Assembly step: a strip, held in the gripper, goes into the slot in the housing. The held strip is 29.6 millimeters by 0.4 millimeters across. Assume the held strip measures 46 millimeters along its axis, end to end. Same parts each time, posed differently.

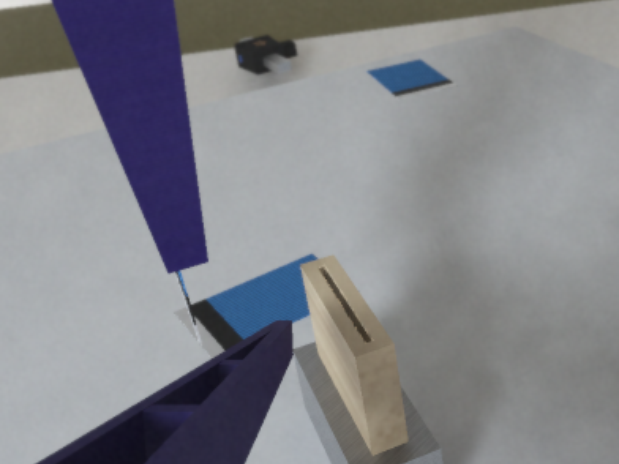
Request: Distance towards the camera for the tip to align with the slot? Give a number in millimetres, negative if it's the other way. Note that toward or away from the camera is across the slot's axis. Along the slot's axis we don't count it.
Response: -0.5
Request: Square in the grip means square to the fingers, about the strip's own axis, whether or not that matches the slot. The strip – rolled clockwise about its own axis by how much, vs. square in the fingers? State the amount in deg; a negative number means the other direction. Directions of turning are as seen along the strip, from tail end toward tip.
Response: 0.0
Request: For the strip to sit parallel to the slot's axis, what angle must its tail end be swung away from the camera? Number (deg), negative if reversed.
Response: -0.1
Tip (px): (185, 301)

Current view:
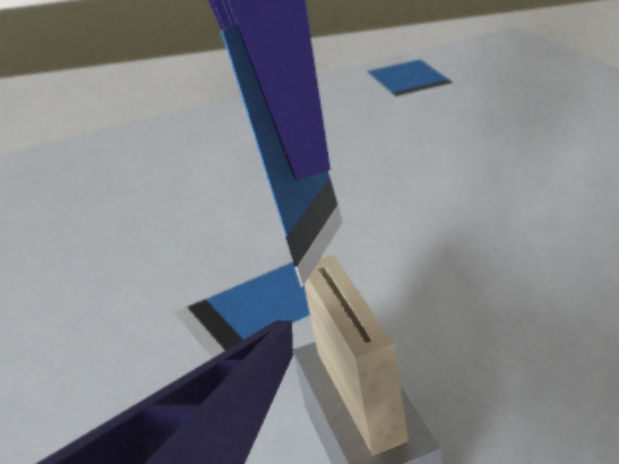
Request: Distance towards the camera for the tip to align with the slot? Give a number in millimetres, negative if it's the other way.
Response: -0.4
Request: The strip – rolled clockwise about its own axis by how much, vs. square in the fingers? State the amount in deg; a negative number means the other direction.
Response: +30.9
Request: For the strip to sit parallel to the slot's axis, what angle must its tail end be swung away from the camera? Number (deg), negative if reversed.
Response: -9.3
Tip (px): (323, 251)

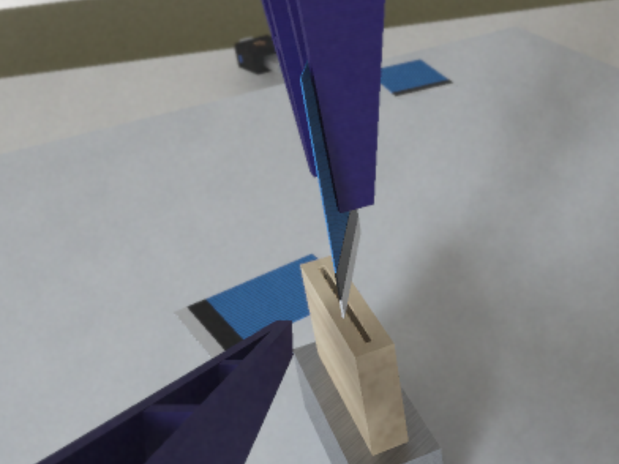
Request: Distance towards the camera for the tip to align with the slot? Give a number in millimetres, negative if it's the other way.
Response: -2.3
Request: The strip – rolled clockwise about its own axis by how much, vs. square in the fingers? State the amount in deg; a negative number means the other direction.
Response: +25.4
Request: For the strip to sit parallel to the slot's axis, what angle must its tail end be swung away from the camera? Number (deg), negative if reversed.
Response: +1.5
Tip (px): (352, 271)

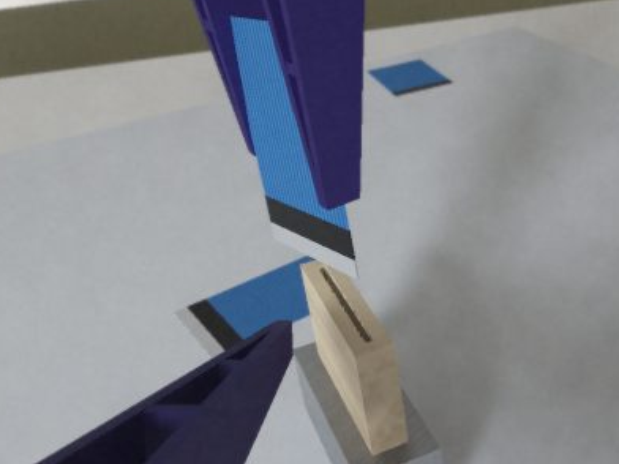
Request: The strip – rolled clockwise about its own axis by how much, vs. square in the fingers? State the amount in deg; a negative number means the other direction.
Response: -6.8
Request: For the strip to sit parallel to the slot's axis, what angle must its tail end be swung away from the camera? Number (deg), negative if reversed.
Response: -5.7
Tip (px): (314, 257)

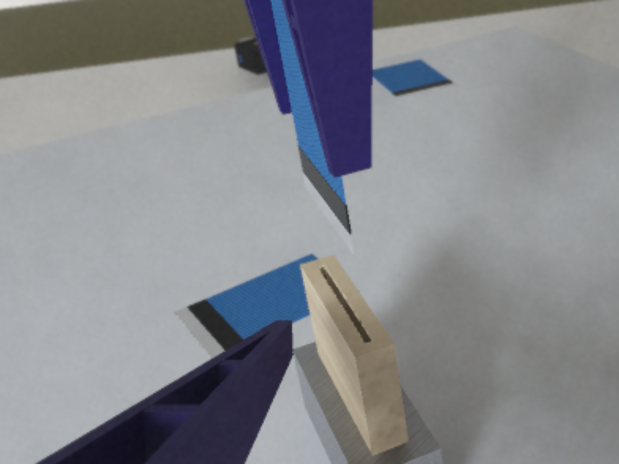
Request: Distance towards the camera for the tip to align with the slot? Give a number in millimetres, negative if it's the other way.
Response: 0.0
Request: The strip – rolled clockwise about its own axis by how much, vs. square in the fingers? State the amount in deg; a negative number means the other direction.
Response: 0.0
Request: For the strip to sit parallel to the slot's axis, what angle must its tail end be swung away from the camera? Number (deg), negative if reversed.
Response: 0.0
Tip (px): (328, 218)

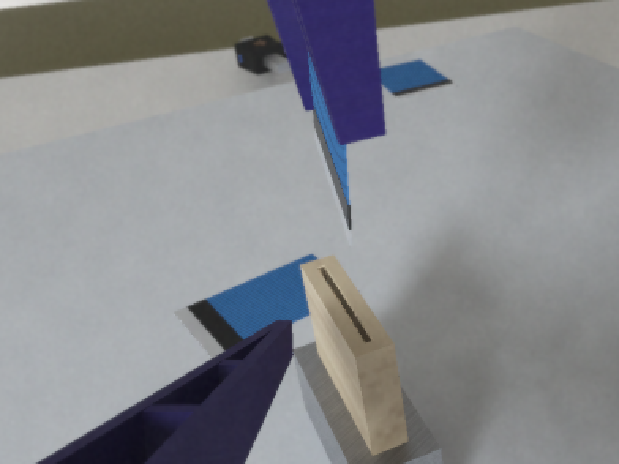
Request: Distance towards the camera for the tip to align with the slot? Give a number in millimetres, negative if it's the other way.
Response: -2.7
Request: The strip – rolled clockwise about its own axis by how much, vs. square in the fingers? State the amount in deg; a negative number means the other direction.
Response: -1.2
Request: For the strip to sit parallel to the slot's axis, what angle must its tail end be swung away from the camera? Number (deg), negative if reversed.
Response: +16.2
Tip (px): (332, 190)

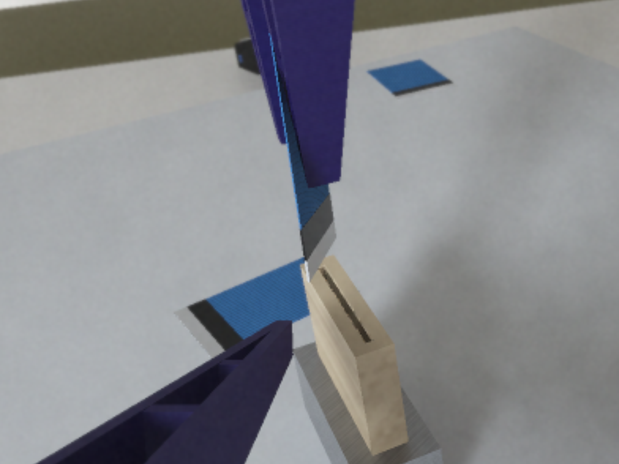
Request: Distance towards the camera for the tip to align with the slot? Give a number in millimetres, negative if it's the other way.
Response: +2.3
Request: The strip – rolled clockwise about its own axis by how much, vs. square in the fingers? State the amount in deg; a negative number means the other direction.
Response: +26.6
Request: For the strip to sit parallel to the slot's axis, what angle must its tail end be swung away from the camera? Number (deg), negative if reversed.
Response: -15.0
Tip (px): (323, 258)

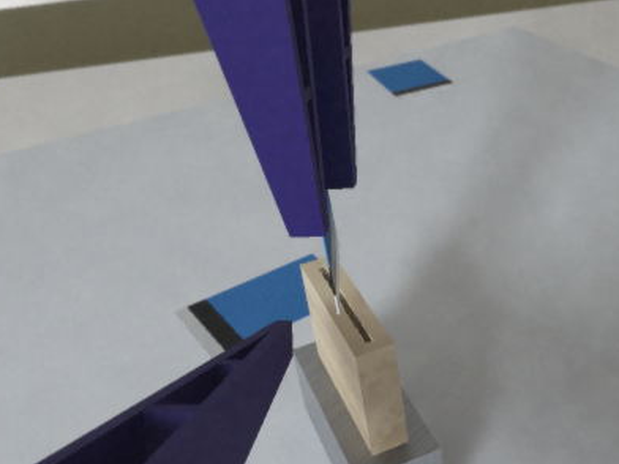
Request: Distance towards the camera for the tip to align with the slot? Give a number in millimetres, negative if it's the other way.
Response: +3.0
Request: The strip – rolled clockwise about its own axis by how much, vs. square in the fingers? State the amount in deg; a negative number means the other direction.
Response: -15.4
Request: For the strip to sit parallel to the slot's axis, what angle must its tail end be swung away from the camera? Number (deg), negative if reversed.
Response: -4.4
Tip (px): (338, 276)
